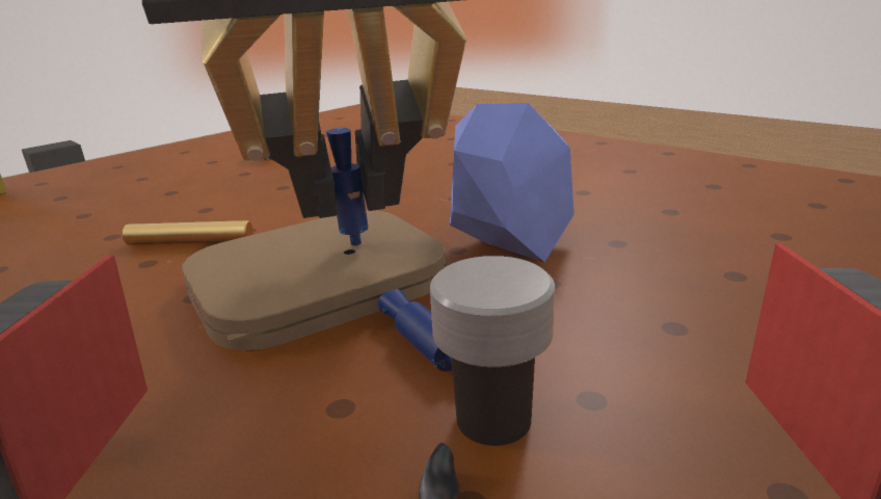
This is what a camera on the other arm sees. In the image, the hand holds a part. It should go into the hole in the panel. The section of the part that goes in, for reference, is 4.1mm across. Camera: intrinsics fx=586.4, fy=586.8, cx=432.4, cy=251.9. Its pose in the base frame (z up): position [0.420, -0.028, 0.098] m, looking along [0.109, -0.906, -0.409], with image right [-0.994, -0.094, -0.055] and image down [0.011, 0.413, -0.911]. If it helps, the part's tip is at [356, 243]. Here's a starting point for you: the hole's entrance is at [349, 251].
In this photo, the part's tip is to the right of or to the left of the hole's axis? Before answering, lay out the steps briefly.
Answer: Tip at [356, 243], hole at [349, 251]
Gap along the axis ≈ 1.0 mm
Pushed straight in, it lands at [356, 246]
Its miss has a component of 7.5 px to the right
Scale that way ≈ 2.7 px/mm
Offset = 7.5 / 2.7 = 2.8 mm
So: right

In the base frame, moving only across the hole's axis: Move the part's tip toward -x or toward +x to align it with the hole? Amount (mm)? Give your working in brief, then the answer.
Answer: Move to the right ≈ -2.8 mm, along [-0.96, -0.26, 0.00]
Move further from the camera ≈ -4.6 mm, along [0.26, -0.96, 0.00]
x: -2.8 × -0.96 + -4.6 × 0.26 = 1.5 mm
So: 1.5 mm +x

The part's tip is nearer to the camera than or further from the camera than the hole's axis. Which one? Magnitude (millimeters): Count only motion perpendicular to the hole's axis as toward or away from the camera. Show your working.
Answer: Tip at [356, 243], hole at [349, 251]
Gap along the axis ≈ 1.0 mm
Pushed straight in, it lands at [356, 246]
Its miss has a component of 4.8 px further from the camera
Scale that way ≈ 1.05 px/mm
Offset = 4.8 / 1.05 = 4.6 mm
So: 4.6 mm further

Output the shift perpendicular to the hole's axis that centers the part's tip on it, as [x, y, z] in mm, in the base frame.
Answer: [1.5, 5.2, 0.0]

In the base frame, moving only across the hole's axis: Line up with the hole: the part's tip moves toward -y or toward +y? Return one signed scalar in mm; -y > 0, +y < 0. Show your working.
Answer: Move to the right ≈ -2.8 mm, along [-0.96, -0.26, 0.00]
Move further from the camera ≈ -4.6 mm, along [0.26, -0.96, 0.00]
y: -2.8 × -0.26 + -4.6 × -0.96 = 5.1 mm
So: -5.1

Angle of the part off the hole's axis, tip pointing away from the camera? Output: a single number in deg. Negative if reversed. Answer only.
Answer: 1

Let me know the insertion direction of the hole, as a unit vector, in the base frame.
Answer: [0.00, 0.00, -1.00]

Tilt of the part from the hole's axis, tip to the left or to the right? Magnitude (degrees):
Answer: 2° right

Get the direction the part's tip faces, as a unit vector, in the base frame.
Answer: [-0.03, -0.02, -1.00]
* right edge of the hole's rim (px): [355, 251]
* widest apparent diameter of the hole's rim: 12 px
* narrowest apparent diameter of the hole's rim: 5 px
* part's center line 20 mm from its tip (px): [348, 193]
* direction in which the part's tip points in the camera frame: [0.09, 0.90, 0.42]
